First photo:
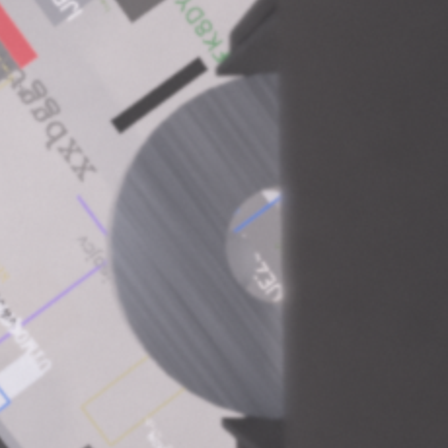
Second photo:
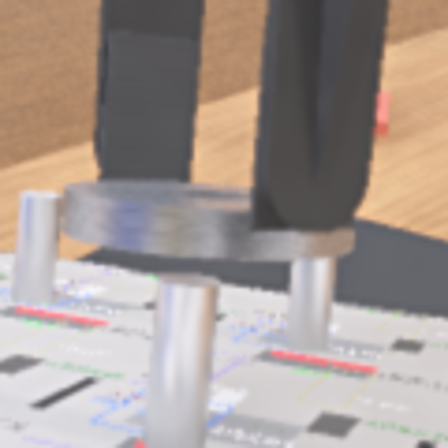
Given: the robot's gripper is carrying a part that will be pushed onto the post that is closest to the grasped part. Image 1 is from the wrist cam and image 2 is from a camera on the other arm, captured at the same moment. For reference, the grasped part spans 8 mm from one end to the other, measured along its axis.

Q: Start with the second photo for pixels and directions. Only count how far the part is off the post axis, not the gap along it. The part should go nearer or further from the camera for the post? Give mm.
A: Nearer, 5.3 mm.
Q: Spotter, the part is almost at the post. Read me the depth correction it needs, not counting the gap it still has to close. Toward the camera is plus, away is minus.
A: +5.3 mm
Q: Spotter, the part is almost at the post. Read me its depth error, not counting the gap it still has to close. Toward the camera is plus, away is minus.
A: -5.3 mm
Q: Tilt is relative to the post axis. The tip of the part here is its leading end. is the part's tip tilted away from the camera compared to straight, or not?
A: no
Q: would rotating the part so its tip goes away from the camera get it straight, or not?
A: yes
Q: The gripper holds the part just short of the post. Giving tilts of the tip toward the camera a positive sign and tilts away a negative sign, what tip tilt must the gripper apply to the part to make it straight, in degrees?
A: -2°
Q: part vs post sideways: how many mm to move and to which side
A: 2.8 mm, left
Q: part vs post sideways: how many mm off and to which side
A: 2.8 mm, right
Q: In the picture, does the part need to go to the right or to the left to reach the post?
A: It needs to go to the left.
